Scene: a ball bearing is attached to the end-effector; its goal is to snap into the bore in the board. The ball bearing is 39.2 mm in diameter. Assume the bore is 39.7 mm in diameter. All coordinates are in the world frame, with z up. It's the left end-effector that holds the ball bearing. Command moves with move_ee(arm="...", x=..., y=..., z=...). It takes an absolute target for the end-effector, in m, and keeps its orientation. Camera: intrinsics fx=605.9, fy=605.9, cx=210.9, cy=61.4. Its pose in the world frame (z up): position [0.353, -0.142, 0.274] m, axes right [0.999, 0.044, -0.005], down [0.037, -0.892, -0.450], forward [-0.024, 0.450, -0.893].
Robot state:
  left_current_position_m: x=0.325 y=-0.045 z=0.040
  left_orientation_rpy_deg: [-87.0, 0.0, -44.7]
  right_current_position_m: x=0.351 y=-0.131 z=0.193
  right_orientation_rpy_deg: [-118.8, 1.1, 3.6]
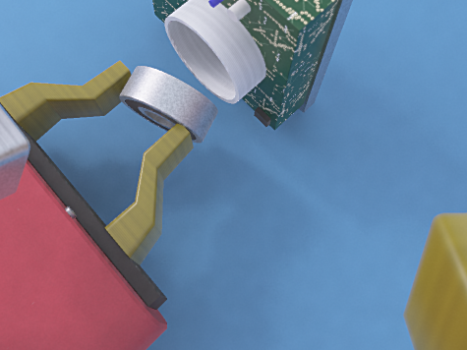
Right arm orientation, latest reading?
[-118.8, 1.1, 3.6]

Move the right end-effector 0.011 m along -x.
move_ee(arm="right", x=0.340, y=-0.131, z=0.193)
